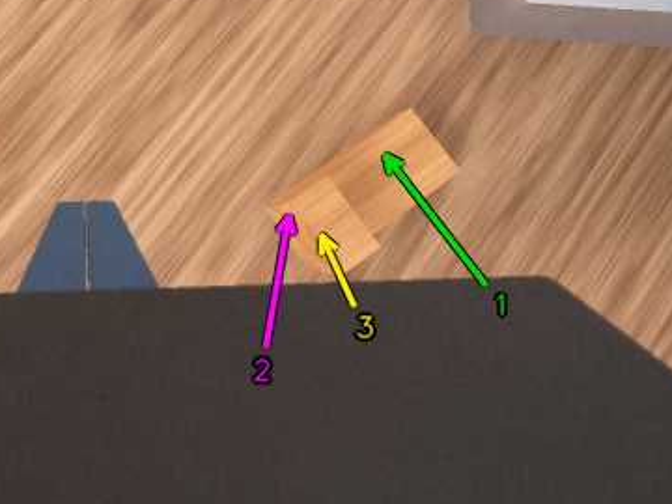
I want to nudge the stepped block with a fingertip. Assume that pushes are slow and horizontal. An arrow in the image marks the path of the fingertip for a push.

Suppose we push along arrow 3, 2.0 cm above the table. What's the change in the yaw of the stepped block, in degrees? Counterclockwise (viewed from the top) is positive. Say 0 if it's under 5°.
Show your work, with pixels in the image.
The push goes from [353, 304] to [322, 236].
In the image, it goes mostly up.
The center of mass is at [352, 198]. Projected to the push's height, it's at [356, 197].
The push's line passes left of the center of mass.
Pushing up, left of the center of mass, turns it clockwise.
Answer: -19
